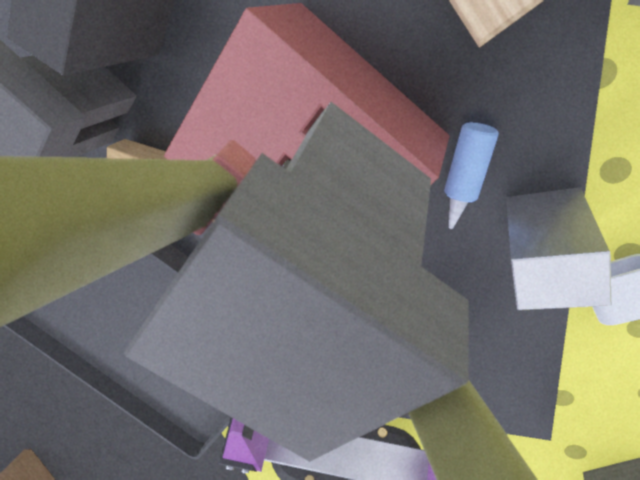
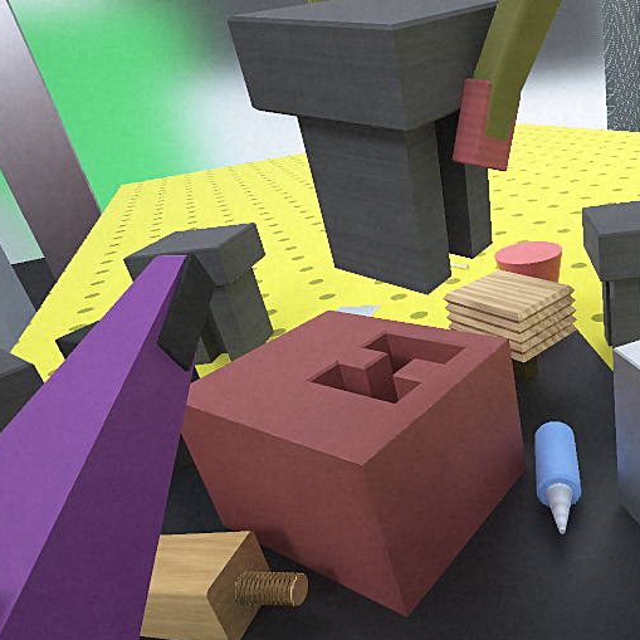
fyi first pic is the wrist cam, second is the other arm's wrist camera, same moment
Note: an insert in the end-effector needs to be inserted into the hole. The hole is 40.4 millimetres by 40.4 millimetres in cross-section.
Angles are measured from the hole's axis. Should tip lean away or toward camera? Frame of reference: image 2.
toward
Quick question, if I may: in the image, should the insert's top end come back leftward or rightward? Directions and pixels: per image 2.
It should come back 2° leftward.
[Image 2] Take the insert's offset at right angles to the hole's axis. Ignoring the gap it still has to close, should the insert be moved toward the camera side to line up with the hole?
Yes
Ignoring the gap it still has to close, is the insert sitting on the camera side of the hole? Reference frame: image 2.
No
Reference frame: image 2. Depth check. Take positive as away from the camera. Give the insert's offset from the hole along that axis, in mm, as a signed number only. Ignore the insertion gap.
+9.5
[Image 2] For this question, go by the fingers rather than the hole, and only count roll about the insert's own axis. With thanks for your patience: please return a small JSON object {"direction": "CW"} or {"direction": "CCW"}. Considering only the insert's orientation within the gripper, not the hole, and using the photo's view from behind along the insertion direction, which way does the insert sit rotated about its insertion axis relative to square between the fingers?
{"direction": "CCW"}
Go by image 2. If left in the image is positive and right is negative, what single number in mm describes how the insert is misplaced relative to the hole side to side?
-17.3 mm
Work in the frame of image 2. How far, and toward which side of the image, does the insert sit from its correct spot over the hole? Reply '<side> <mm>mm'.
right 17.3mm
